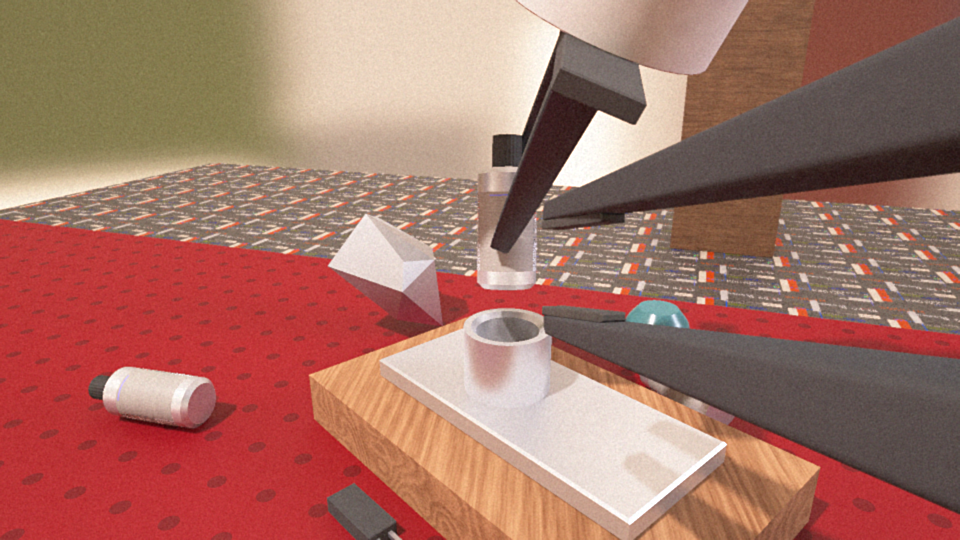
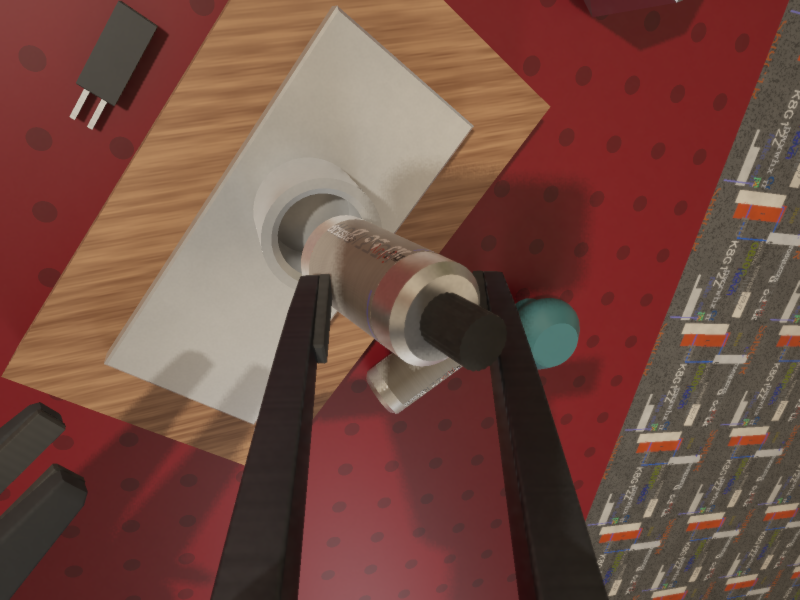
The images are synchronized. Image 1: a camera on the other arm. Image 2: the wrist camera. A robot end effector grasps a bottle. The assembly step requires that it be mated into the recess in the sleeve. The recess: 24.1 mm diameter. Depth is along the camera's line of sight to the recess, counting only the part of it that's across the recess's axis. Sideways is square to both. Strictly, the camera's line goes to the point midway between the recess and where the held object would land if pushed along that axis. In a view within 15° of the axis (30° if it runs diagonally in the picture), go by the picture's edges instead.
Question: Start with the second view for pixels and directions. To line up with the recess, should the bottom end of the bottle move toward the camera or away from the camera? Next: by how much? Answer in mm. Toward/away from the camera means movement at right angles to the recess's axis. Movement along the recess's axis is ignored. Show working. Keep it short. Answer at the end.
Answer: The second view: leading end at (338, 256), recess at (323, 238)
The first view: leading end at (506, 287), recess at (507, 325)
Let g be the gap along the axis, d the offset away from the second view's camera, and s the offset to the right in the second view
s ≈ 1.0 mm
In the second view it looks 5.5 mm out along the axis: 0.37 g + 0.93 d - 0.01 s = 5.5
In the first view it looks 14.1 mm out along the axis: 0.91 g + 0.12 d + 0.4 s = 14.1
Solving: g = 15.1 mm, d = -0.1 mm
Final answer: Away, 0.1 mm
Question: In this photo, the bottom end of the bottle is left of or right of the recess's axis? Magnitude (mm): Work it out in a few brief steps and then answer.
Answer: Leading end at (338, 256), recess at (323, 238)
Gap along the axis ≈ 15.1 mm
Pushed straight in, it lands at (326, 236)
Its miss has a component of 3.9 px right
Scale that way ≈ 3.69 px/mm
Offset = 3.9 / 3.69 = 1.1 mm
Final answer: Right, 1.1 mm
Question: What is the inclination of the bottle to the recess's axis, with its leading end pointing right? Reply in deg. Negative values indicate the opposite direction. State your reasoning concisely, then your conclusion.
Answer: Leading end at (338, 256)
50 mm back along its center line: (464, 331)
If it were straight, that would be at (396, 357)
The difference has a component of 73.3 px right
At about 5.58 px/mm, that's 73.3 / 5.58 = 13.1 mm
Its back end leans asin(13.1 / 50) = 15° that way, so its leading end points left
Final answer: -15
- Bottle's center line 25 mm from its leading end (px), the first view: (506, 219)
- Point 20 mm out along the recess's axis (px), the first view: (507, 276)
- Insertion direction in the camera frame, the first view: [0.01, 0.94, 0.33]
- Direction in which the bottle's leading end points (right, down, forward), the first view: [0.00, 1.00, 0.06]
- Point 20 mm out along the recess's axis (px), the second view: (338, 266)
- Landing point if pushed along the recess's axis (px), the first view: (506, 324)
